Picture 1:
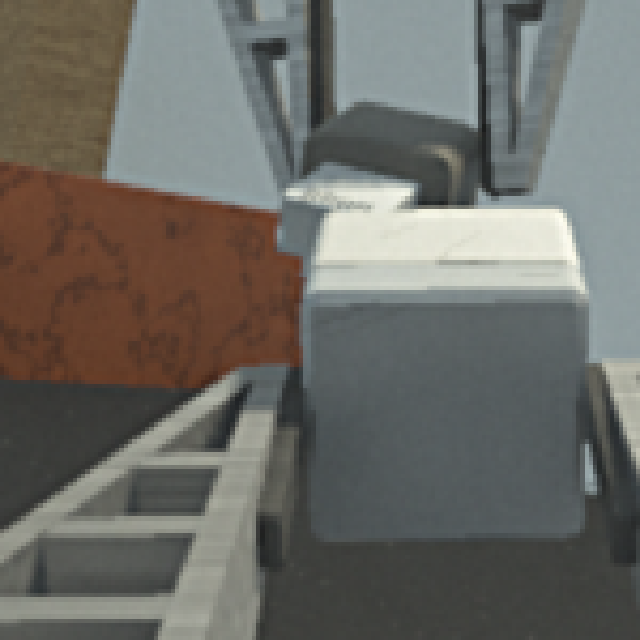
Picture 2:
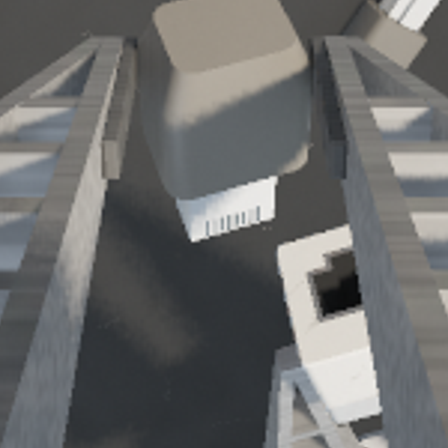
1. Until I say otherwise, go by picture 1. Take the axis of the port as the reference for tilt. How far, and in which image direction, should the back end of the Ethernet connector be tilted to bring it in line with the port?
16.1° to the left
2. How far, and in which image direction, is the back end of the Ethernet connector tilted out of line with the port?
16.1° to the right
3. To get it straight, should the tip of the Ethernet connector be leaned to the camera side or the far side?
Lean it 2.2° to the camera side.
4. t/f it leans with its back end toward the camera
true
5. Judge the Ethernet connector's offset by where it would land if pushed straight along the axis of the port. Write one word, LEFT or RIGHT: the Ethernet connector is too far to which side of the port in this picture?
LEFT
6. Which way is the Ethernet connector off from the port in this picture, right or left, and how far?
Left, 13 mm
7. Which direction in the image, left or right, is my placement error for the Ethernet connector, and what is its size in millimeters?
Left, 13 mm
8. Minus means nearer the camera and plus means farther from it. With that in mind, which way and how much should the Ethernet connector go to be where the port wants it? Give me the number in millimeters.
-2 mm
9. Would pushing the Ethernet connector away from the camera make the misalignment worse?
Yes
